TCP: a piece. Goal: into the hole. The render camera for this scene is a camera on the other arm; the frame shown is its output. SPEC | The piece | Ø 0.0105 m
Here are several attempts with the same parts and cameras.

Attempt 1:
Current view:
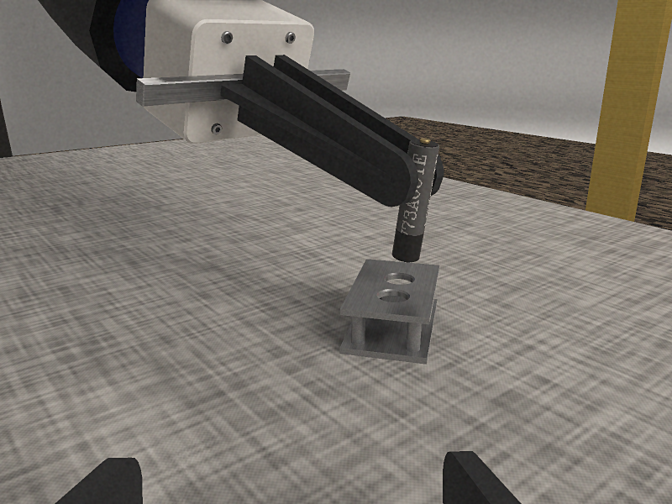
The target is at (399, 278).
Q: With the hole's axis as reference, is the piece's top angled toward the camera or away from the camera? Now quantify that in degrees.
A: toward, 4°
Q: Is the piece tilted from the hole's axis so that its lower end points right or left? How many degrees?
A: left, 6°
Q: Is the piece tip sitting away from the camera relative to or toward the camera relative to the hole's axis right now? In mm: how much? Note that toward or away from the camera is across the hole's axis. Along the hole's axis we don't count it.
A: toward, 4.6 mm
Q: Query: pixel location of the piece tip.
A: (405, 256)
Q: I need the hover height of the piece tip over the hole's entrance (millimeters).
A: 10.8 mm

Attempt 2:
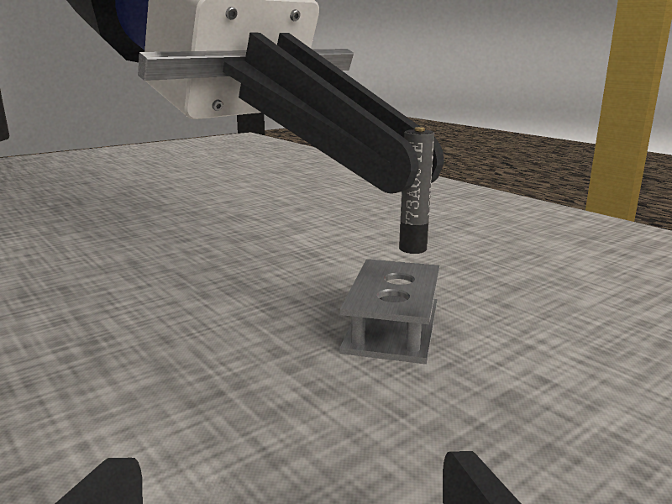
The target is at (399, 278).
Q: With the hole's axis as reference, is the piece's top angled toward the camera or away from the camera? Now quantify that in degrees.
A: 0°
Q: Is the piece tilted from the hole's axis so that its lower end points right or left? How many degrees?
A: 0°
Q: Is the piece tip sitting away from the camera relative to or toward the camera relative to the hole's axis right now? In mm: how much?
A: toward, 4.1 mm
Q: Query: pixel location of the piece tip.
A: (412, 249)
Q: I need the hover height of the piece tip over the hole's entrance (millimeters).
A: 13.7 mm

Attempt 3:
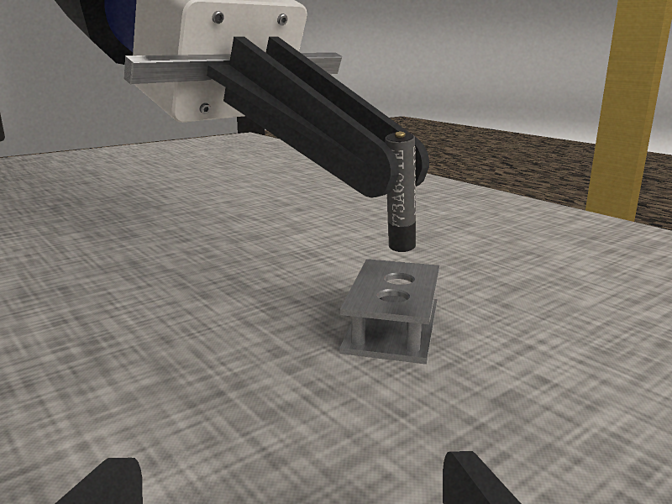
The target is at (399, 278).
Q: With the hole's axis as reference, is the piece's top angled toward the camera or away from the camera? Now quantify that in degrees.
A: toward, 11°
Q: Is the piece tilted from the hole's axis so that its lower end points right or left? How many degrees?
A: right, 3°
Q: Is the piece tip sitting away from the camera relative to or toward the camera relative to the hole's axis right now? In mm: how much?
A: away, 1.7 mm
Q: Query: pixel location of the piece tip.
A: (402, 246)
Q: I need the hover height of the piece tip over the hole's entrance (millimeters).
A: 12.9 mm

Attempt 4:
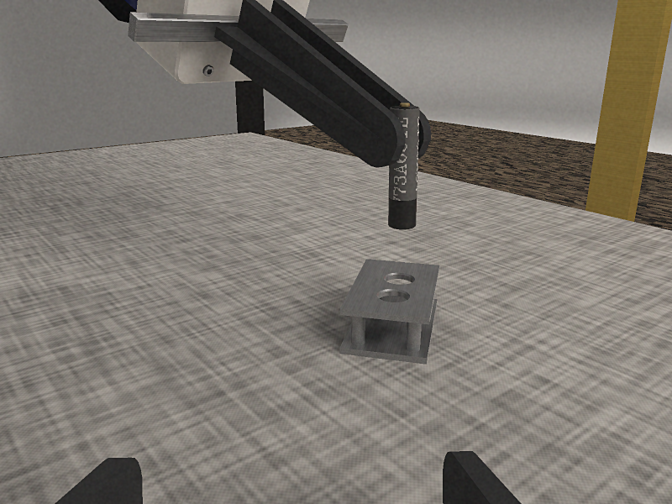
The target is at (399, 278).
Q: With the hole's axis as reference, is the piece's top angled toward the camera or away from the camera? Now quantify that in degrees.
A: 0°
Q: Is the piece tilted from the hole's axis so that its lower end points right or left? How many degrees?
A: right, 1°
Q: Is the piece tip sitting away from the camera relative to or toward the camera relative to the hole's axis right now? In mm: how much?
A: toward, 0.2 mm
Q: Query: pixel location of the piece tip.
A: (402, 225)
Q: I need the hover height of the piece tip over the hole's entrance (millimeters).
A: 21.6 mm

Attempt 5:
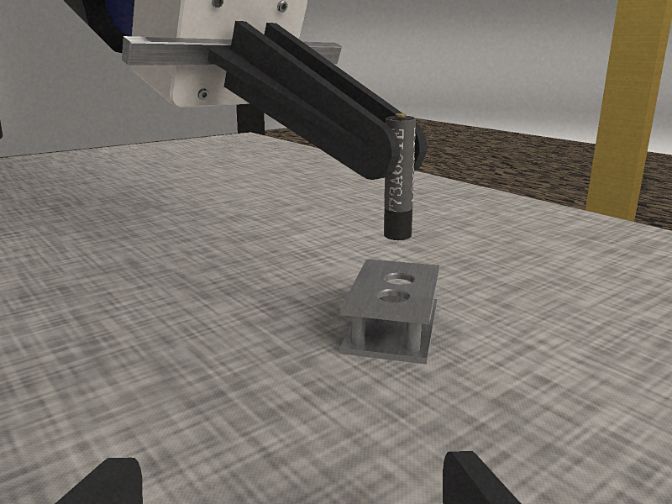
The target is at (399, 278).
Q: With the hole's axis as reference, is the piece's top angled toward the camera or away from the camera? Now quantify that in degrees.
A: toward, 2°
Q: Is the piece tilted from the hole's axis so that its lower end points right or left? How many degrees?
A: right, 1°
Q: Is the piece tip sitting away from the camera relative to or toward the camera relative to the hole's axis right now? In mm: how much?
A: toward, 3.0 mm
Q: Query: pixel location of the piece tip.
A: (397, 236)
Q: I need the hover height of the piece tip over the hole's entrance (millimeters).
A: 18.4 mm

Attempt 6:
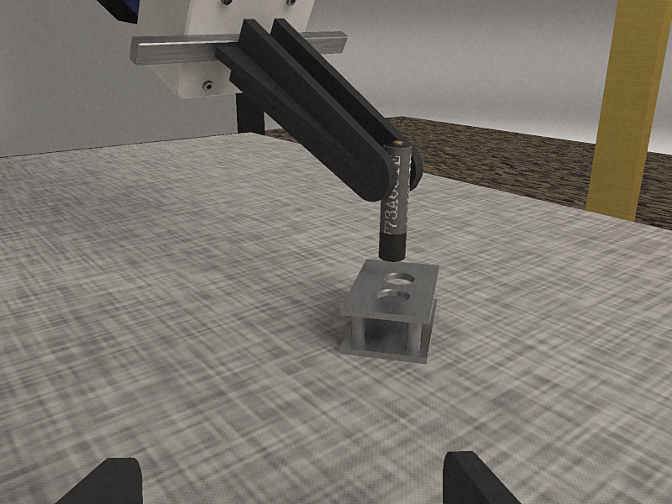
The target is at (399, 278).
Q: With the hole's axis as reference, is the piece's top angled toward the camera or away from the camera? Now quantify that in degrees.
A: away, 1°
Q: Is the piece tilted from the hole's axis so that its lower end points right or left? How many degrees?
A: left, 1°
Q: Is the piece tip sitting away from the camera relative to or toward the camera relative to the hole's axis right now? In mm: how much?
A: away, 2.5 mm
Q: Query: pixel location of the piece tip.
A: (391, 257)
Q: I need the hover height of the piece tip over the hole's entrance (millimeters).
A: 7.6 mm

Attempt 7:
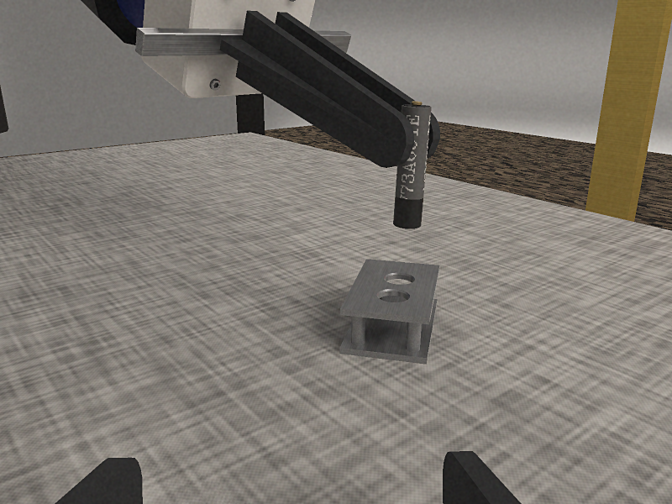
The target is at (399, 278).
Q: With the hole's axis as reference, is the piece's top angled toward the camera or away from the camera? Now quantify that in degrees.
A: away, 2°
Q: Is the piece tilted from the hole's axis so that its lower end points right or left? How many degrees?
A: left, 2°
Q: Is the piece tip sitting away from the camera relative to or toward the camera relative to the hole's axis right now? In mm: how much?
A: toward, 1.6 mm
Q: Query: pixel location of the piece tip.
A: (407, 225)
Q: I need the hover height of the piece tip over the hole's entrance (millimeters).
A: 22.2 mm
